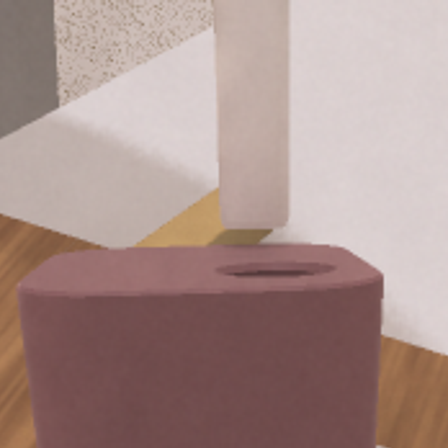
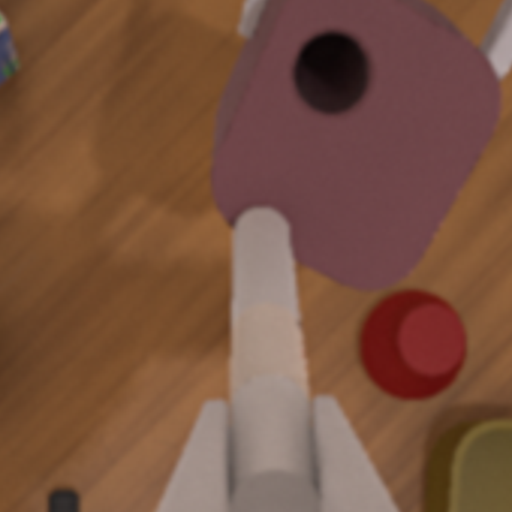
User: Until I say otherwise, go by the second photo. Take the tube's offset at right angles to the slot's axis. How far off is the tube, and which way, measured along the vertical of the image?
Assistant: 20 mm toward the bottom

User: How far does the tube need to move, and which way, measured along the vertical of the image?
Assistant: 20 mm toward the top

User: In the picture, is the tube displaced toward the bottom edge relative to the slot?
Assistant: Yes

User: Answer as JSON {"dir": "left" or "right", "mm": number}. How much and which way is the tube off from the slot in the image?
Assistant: {"dir": "left", "mm": 10}
